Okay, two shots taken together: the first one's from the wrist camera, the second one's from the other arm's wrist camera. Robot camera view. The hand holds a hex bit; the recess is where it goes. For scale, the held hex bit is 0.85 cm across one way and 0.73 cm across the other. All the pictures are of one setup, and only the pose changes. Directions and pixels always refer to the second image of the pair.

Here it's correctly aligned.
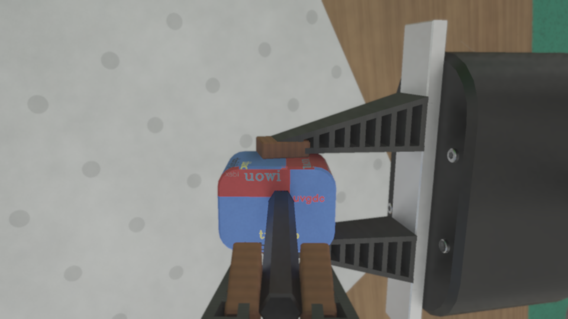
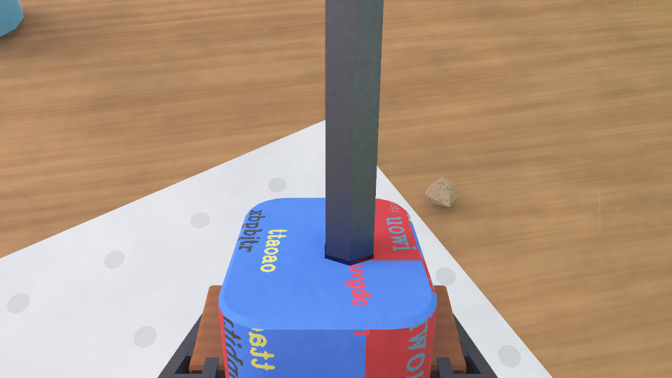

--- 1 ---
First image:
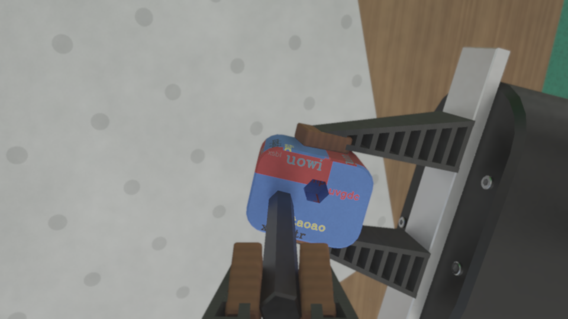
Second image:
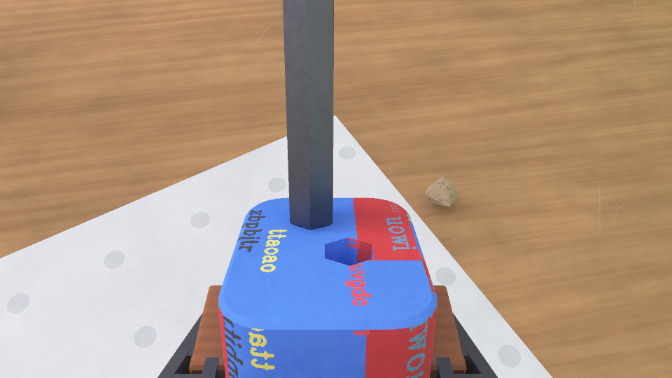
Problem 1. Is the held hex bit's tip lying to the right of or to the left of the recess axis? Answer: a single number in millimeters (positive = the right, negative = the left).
-6
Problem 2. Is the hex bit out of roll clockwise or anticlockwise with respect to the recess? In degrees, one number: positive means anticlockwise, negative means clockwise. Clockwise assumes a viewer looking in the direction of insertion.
-2.0
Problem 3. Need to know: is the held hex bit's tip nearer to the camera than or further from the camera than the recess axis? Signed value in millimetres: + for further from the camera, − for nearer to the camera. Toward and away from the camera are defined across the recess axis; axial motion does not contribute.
+10
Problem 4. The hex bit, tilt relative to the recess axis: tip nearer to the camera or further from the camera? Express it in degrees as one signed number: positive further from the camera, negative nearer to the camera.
0.0
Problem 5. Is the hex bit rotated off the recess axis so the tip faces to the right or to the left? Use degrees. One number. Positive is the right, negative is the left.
0.0

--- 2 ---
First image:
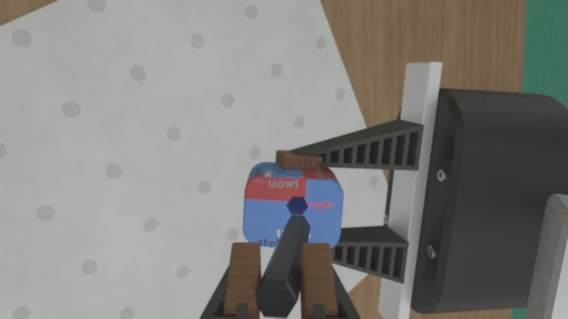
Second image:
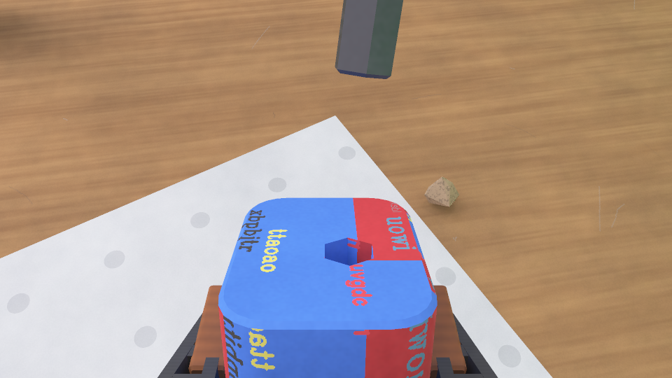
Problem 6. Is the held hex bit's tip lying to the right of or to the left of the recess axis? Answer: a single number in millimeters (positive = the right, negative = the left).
+1
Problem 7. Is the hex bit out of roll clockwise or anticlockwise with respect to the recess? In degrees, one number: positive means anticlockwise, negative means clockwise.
+3.3
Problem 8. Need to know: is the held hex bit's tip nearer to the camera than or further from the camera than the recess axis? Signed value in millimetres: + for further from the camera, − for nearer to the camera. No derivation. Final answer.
+1
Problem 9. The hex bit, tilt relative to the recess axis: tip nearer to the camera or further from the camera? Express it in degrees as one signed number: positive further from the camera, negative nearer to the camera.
-6.8
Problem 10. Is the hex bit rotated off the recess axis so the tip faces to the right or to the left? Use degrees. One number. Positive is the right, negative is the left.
-7.0
